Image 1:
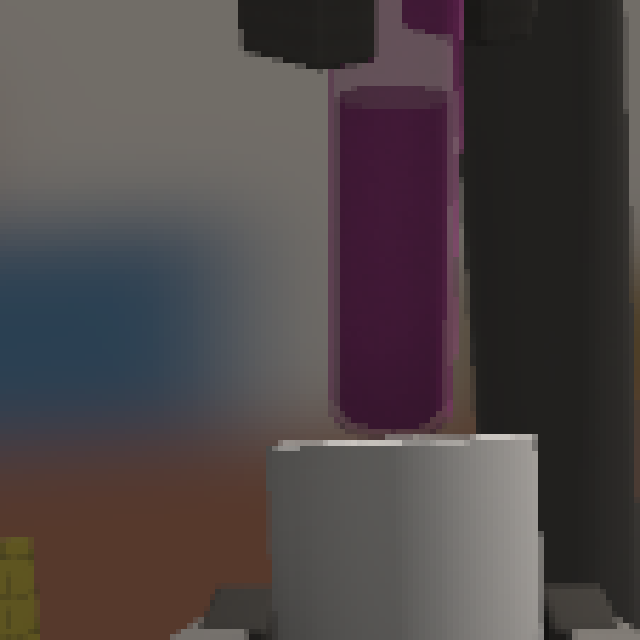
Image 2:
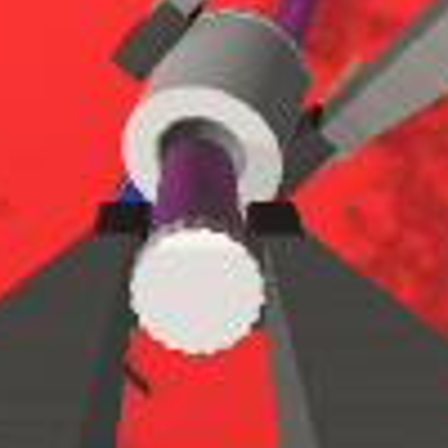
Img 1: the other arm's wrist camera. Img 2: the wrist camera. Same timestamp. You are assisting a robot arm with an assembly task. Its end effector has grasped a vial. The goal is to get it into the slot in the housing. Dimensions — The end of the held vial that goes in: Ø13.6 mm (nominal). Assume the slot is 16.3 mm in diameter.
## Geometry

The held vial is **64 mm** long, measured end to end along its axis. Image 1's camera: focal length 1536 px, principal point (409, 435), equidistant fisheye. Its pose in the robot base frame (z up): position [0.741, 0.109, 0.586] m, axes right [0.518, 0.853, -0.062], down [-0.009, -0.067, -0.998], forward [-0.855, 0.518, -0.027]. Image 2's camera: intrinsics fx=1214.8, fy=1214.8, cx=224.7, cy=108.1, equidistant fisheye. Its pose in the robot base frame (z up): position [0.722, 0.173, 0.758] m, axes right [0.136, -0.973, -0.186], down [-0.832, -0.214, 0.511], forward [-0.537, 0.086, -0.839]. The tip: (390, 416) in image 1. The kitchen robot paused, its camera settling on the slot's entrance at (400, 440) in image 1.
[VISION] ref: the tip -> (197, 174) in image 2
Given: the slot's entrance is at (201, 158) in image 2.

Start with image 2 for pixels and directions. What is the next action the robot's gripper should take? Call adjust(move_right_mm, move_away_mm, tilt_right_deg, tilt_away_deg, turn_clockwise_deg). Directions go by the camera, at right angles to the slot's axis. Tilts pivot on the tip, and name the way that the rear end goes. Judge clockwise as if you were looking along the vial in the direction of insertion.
adjust(-0.5, -1.6, -5, 23, 0)
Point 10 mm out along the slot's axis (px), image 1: (397, 348)
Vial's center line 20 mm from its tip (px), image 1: (392, 240)
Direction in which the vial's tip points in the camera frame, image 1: [-0.02, 0.91, 0.42]
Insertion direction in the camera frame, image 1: [0.04, 1.00, 0.02]
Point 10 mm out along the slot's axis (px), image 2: (188, 189)
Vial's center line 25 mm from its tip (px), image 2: (197, 211)
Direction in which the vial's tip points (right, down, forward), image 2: [-0.02, -0.18, 0.98]
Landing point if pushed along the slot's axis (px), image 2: (201, 166)
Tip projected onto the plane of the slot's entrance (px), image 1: (391, 440)

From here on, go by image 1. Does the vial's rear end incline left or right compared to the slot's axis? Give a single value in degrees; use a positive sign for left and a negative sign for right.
-2.7
